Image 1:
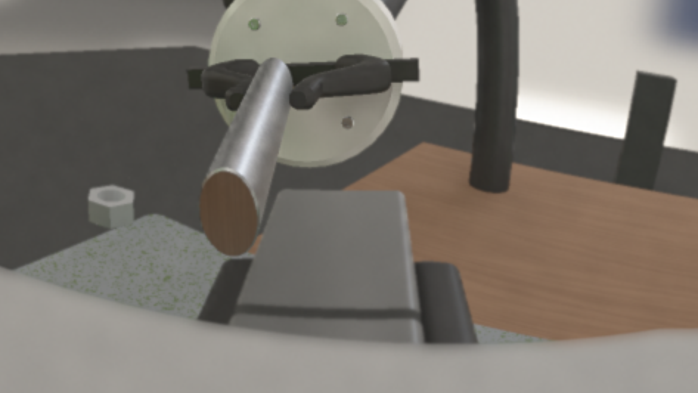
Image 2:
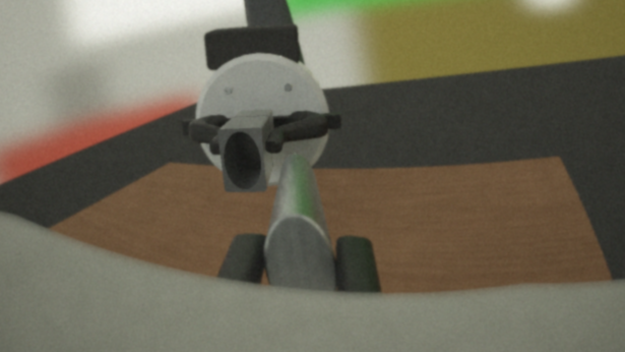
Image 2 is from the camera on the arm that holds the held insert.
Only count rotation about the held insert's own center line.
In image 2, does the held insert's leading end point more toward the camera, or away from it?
away

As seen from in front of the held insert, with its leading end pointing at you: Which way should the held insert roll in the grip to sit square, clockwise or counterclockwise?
counterclockwise
